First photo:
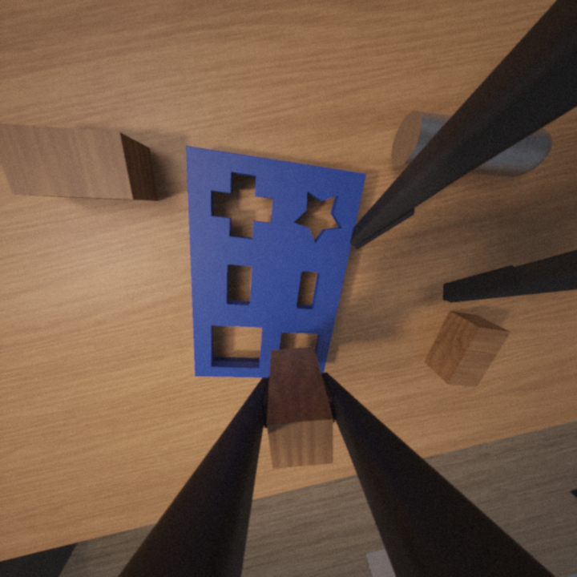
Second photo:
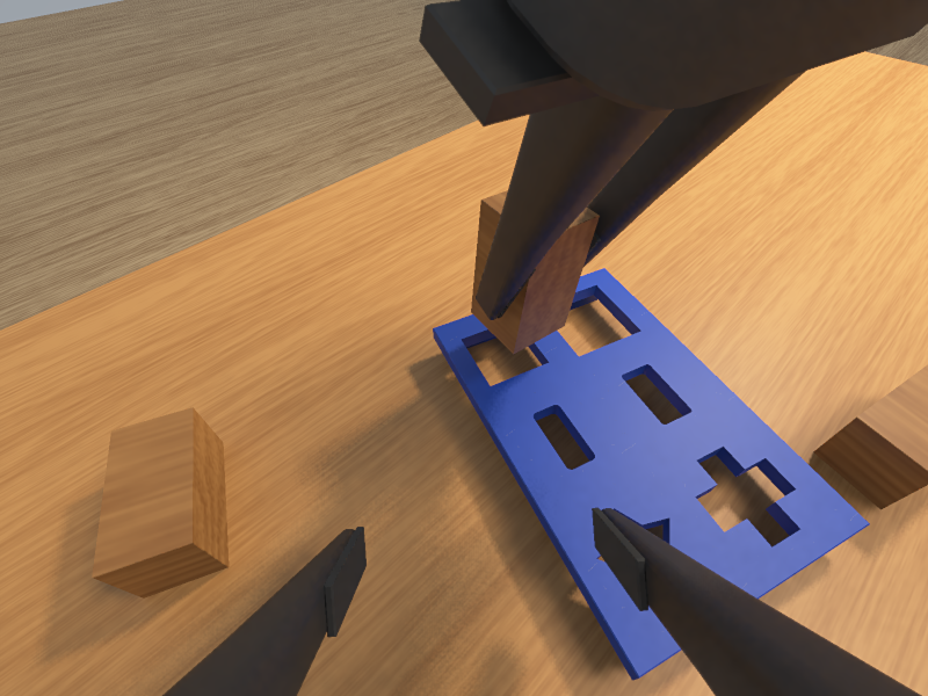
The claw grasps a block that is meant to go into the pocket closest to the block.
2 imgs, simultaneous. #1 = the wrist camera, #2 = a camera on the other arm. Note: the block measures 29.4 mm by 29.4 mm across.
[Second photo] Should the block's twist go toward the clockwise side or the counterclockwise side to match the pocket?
clockwise
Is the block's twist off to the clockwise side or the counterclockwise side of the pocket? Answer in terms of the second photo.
counterclockwise
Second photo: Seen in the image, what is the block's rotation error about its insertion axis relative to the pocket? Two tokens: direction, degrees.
anticlockwise 10.3
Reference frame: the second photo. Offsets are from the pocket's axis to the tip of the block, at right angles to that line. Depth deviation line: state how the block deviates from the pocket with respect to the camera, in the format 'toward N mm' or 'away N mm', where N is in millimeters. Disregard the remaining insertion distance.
away 4.0 mm
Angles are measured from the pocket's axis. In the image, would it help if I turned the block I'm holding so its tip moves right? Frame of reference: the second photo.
Yes
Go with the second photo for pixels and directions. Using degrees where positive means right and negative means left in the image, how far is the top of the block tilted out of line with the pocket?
3.2°
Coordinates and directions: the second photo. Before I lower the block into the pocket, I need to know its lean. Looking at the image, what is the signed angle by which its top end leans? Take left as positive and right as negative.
-3.2°
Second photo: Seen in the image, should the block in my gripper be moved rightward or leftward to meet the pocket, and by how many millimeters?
Leftward, 4.5 mm
